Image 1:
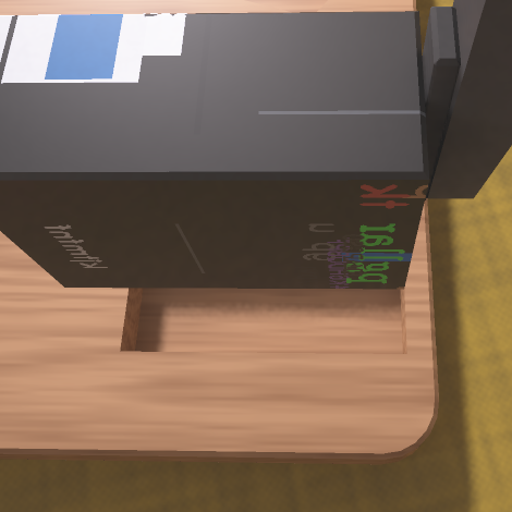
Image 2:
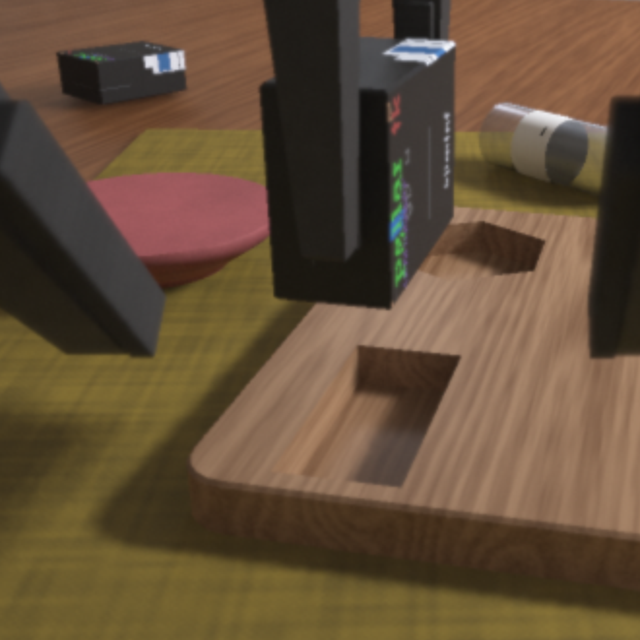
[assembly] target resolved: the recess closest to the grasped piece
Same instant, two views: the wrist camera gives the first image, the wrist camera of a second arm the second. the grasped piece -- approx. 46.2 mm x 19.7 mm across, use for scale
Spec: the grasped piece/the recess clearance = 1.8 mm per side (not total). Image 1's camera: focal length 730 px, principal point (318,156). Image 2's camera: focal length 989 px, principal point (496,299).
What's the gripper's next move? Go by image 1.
It's lined up and straight, so push it straight in.
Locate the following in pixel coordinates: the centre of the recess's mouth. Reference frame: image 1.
(265,287)
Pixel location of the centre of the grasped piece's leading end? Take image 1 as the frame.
(238,222)
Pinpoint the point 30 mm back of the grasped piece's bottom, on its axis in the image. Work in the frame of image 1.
(200,114)
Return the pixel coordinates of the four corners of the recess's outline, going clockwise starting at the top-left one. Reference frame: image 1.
(137,226), (402,227), (407,354), (119,351)
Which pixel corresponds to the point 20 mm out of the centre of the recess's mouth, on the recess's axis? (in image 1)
(254,248)
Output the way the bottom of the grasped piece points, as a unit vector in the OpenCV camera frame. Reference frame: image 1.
[0.04, 0.46, 0.89]
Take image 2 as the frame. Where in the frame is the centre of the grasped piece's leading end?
(373,255)
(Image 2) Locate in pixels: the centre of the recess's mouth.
(376,407)
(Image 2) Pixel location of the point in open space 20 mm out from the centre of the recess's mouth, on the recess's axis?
(374,313)
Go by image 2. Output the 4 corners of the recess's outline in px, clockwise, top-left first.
(357,344), (462,355), (401,487), (270,471)
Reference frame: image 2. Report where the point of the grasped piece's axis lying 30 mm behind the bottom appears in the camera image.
(369,90)
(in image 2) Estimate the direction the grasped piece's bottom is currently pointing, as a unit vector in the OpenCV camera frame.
[-0.03, 0.92, 0.40]
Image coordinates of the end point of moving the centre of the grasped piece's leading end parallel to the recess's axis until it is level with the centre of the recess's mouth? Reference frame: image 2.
(377,404)
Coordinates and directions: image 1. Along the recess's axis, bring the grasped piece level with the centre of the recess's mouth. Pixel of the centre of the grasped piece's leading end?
(260,287)
